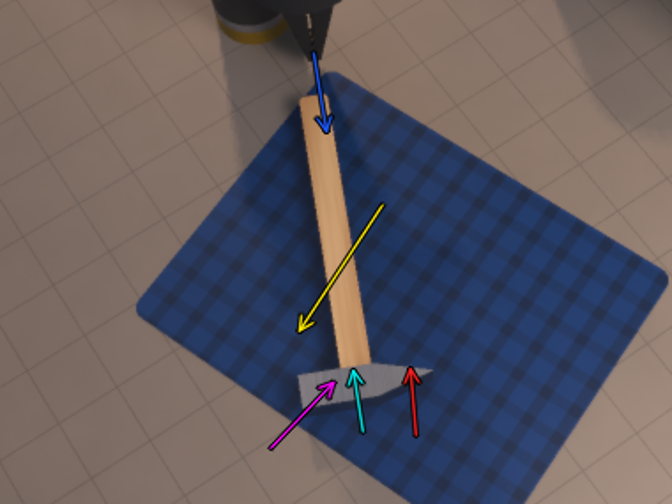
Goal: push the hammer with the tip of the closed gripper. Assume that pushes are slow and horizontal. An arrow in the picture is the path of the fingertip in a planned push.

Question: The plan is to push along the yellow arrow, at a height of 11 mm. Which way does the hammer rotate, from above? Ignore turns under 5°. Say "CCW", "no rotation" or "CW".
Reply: CCW
